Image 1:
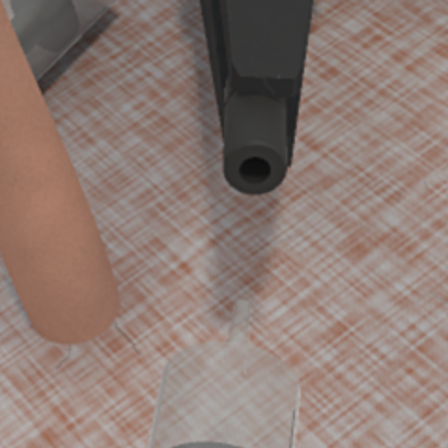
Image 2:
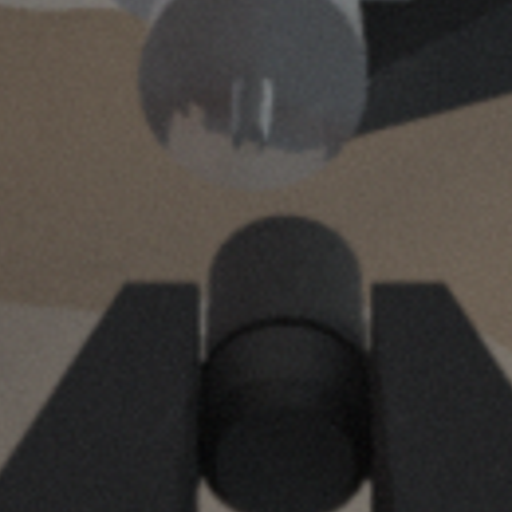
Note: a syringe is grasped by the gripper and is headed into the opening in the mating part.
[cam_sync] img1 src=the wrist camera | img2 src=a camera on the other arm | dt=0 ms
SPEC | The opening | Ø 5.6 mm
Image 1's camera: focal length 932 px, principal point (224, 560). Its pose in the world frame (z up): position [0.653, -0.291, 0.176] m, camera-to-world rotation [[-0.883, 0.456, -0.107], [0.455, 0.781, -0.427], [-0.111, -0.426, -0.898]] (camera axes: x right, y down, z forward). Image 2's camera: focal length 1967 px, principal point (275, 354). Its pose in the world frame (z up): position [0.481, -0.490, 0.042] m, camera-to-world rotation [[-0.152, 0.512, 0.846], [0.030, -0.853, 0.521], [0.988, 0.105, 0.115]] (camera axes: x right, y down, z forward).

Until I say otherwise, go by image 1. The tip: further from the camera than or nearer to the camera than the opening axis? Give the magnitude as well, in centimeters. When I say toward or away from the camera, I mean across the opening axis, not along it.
further, 0.30 cm
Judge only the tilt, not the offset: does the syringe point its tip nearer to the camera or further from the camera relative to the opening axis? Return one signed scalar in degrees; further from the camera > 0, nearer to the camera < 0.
0
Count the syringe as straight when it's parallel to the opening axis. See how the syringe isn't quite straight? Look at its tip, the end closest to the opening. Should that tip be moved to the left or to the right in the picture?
Left
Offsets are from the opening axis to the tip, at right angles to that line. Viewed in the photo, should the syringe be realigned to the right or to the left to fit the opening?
Right
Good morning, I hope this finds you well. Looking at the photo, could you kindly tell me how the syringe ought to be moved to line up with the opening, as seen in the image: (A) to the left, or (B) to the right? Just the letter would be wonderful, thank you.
B
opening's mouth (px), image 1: (255, 170)
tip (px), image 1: (243, 306)
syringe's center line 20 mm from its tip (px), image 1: (228, 403)
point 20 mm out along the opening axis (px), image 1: (254, 253)
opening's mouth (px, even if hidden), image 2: (285, 281)
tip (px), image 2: (249, 140)
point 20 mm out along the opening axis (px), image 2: (285, 165)
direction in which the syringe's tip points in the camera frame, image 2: [-0.01, 0.42, -0.91]
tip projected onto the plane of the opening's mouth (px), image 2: (243, 300)
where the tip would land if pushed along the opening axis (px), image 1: (244, 184)
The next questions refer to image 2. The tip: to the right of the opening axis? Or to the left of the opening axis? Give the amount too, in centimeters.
left, 0.30 cm
